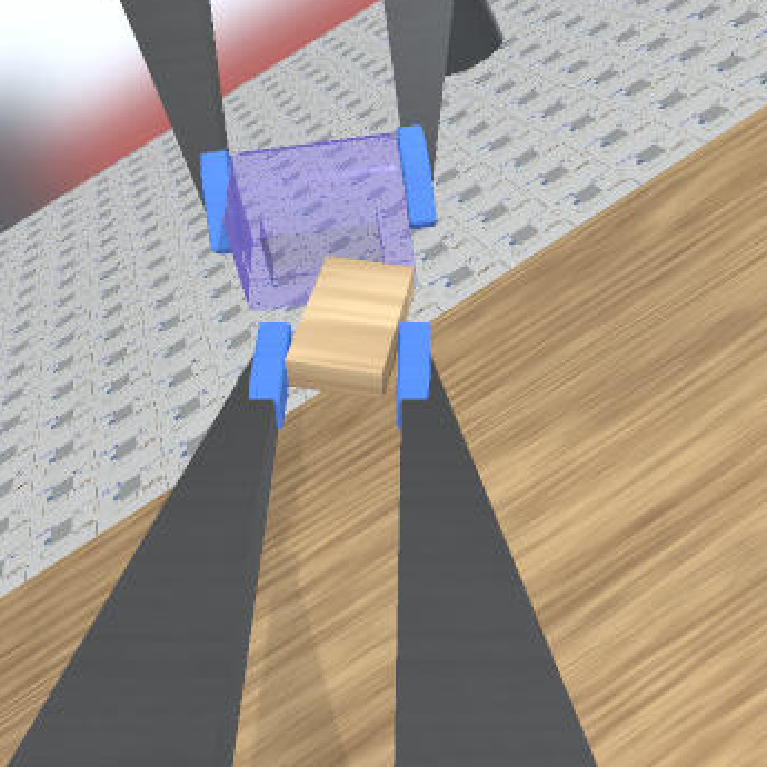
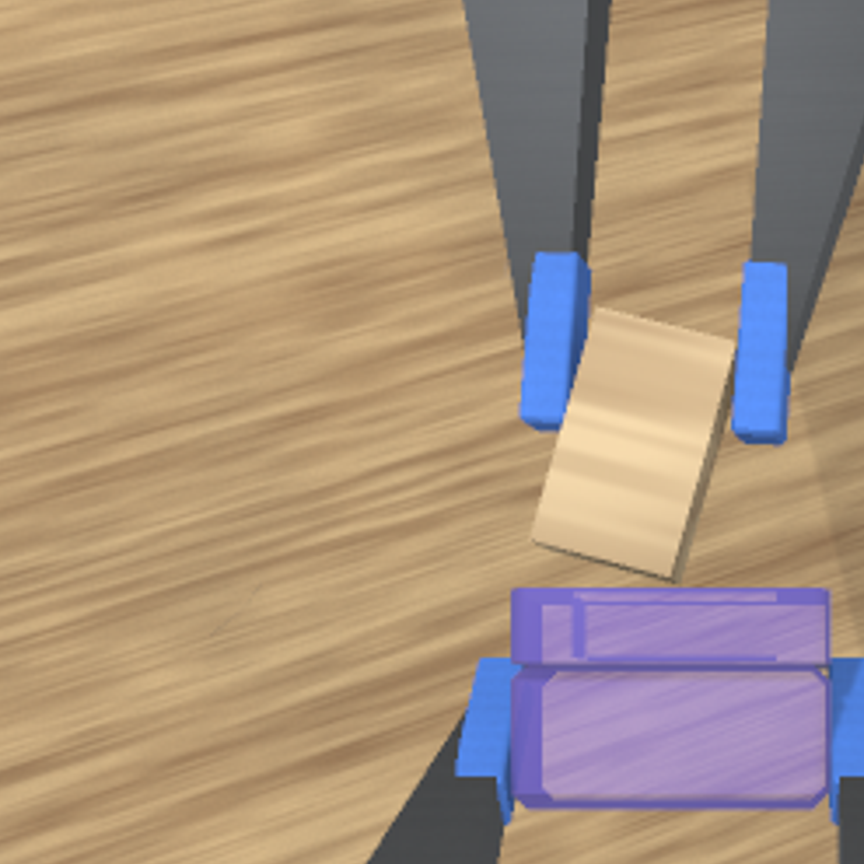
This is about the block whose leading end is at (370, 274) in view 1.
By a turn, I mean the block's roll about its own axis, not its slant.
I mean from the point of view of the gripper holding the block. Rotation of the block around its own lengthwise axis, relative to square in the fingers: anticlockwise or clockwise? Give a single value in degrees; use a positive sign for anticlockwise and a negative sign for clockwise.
0

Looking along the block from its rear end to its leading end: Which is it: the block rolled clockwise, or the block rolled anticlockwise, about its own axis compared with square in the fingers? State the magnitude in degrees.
0 degrees
